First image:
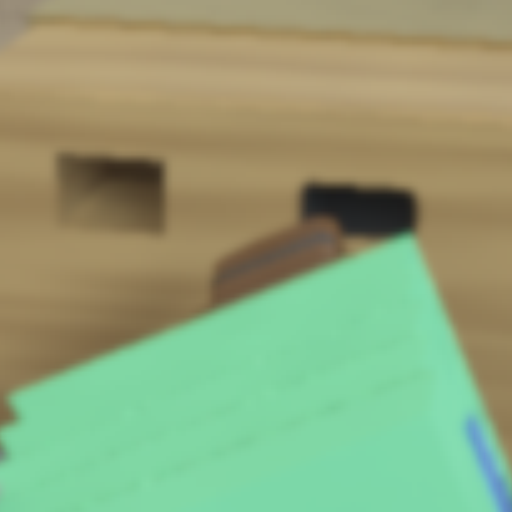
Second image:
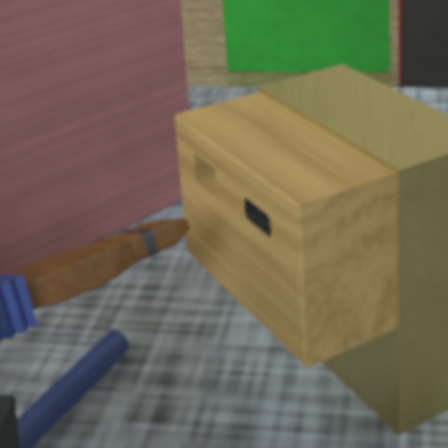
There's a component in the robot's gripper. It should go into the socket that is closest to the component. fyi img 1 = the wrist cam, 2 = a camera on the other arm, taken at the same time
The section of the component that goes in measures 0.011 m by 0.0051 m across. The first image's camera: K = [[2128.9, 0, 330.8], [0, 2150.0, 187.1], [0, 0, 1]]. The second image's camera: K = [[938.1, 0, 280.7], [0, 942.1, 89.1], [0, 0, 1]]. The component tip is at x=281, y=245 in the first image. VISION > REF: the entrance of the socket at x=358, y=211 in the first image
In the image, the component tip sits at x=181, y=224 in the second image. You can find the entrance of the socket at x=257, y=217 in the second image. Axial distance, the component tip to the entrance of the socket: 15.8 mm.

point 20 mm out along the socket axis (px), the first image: x=313, y=285
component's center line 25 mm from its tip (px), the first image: x=280, y=343
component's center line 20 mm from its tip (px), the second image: x=98, y=259
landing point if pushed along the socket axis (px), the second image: x=248, y=202
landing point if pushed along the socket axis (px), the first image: x=318, y=190
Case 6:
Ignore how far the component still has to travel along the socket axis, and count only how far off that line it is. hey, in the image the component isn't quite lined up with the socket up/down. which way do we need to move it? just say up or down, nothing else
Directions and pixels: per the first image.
down
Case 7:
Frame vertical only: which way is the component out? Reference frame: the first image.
Toward the top
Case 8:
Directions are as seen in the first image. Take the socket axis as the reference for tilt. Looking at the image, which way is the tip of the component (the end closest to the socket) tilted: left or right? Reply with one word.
left
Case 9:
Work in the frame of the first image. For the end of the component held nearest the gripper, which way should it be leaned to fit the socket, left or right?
left
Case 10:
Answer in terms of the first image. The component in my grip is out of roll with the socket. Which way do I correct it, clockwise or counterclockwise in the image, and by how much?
Clockwise, by 23°.
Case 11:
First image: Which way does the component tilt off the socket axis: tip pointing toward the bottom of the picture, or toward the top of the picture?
down
